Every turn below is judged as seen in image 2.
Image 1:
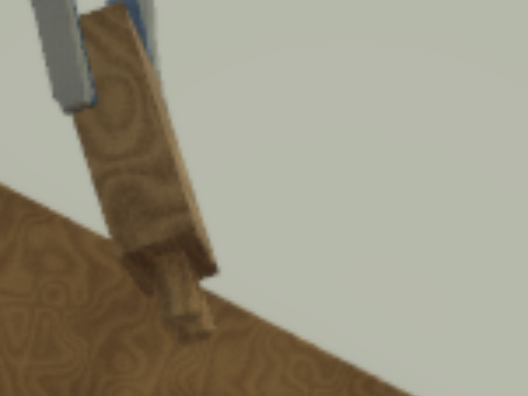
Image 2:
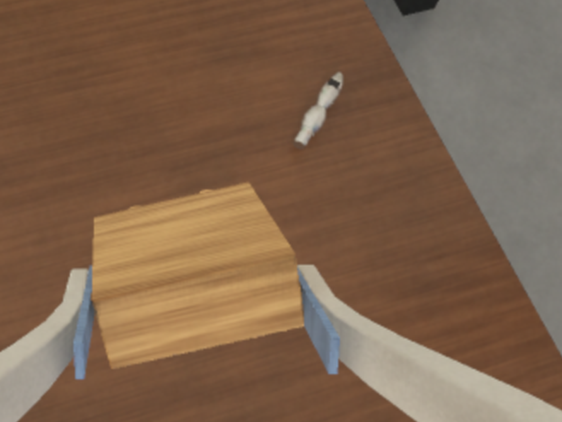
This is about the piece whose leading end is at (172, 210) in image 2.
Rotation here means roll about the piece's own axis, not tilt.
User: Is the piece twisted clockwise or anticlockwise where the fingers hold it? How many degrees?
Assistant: anticlockwise, 11°
